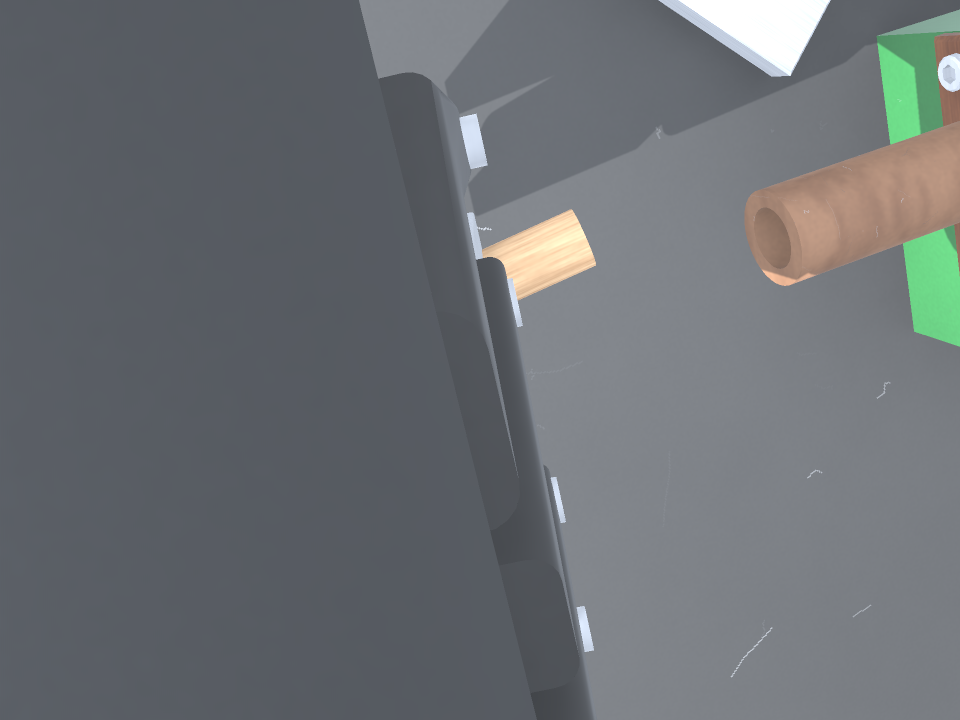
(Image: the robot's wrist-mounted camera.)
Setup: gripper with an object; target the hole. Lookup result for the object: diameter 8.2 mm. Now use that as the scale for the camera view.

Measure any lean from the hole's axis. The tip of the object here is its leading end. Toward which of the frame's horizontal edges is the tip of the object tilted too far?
Toward the top edge
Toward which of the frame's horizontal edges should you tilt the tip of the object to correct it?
Toward the bottom edge
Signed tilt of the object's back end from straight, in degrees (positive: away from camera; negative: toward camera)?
+15°
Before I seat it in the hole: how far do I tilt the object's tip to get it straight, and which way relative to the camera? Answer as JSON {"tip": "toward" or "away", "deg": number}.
{"tip": "away", "deg": 15}
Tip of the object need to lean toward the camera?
No
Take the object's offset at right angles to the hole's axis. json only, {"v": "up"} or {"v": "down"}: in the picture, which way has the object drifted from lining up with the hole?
{"v": "up"}
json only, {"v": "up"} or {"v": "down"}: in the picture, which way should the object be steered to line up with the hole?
{"v": "down"}
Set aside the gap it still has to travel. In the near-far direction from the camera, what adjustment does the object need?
Move it nearer the camera.
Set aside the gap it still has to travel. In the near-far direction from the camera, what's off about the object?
It's too far from the camera.
